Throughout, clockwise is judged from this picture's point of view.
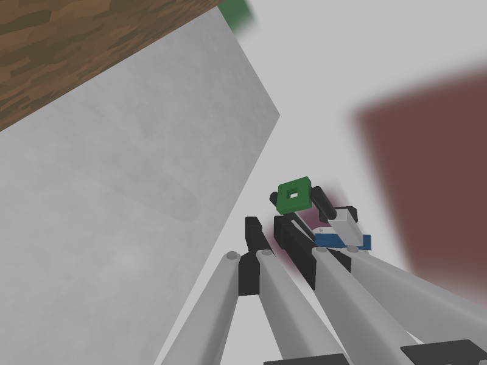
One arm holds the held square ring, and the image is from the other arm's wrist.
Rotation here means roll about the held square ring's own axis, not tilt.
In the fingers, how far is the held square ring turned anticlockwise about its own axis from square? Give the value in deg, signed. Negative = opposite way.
11
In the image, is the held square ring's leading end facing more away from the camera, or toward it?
Toward
